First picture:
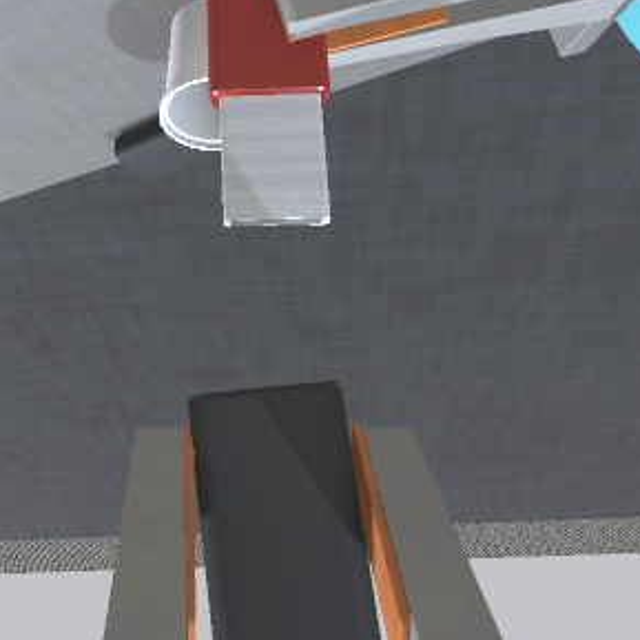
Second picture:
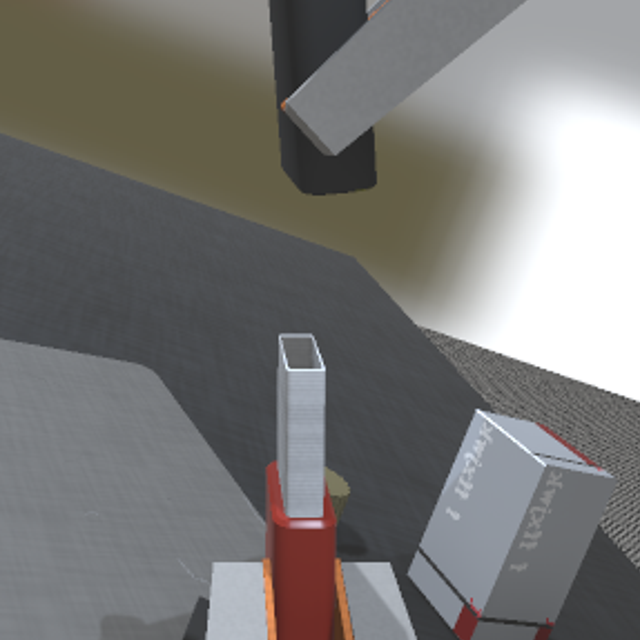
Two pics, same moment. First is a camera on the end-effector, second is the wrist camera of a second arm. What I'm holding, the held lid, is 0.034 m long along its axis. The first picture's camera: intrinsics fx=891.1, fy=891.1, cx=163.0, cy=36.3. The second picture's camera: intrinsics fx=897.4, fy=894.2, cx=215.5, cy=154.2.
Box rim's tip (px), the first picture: [276, 222]
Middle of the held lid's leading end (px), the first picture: [263, 390]
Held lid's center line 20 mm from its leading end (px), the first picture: [284, 545]
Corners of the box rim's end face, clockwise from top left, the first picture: [223, 220], [331, 217], [327, 224], [224, 226]
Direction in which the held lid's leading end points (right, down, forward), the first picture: [-0.11, -0.94, 0.31]
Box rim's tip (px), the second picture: [300, 351]
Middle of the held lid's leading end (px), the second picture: [326, 176]
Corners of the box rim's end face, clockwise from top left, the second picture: [278, 334], [312, 334], [326, 371], [286, 371]
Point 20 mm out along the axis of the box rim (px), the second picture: [301, 213]
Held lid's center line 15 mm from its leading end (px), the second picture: [319, 73]
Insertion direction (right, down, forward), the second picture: [0.00, 1.00, 0.10]
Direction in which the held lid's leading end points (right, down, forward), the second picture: [0.09, 0.98, 0.19]
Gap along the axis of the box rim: 25 mm
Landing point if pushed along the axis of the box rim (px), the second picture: [324, 344]
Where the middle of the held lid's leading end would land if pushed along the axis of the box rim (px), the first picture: [255, 217]
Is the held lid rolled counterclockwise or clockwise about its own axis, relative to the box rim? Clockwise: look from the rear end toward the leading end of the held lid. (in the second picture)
Counterclockwise
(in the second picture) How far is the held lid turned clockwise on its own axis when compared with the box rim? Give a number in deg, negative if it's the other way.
-5
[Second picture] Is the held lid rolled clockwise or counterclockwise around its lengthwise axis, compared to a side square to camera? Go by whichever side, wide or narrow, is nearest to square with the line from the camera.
Counterclockwise
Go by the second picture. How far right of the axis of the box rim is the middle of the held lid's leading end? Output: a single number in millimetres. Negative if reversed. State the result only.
3
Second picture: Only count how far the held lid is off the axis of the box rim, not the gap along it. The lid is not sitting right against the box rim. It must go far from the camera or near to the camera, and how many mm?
Near to the camera, by 4 mm.
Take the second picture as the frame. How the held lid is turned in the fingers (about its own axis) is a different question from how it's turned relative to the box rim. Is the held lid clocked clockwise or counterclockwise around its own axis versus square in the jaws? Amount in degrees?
Counterclockwise, 7°
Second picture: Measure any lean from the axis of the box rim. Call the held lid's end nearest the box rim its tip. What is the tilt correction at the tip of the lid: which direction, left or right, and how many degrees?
Left, 4°
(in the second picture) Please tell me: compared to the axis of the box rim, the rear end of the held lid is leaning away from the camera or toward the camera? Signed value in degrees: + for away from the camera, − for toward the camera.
-6
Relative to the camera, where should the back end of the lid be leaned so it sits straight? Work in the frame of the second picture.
Away from the camera
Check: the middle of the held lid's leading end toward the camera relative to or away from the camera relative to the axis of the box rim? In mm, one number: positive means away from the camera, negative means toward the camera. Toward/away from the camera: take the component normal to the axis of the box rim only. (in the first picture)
-4
